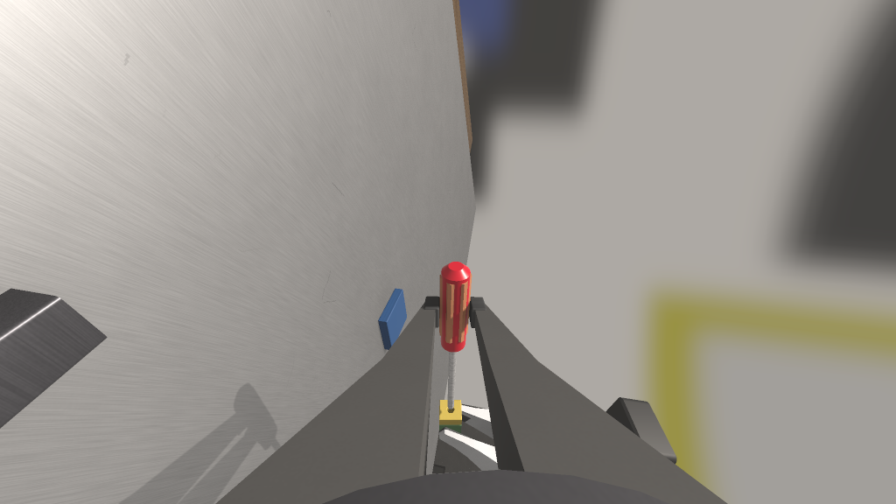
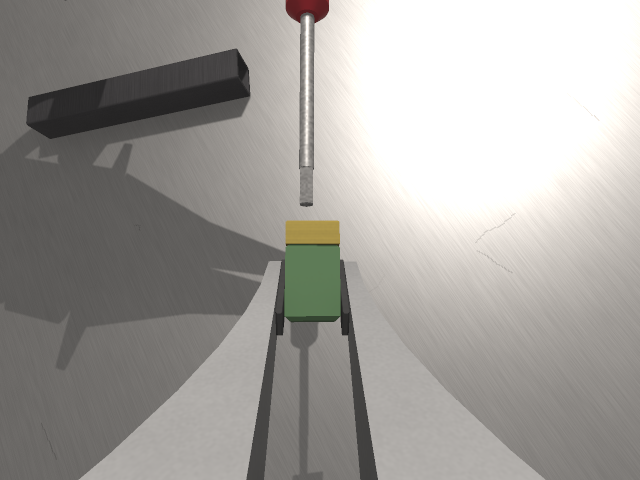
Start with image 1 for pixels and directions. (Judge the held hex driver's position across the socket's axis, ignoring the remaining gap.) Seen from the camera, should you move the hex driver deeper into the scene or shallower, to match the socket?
Deeper
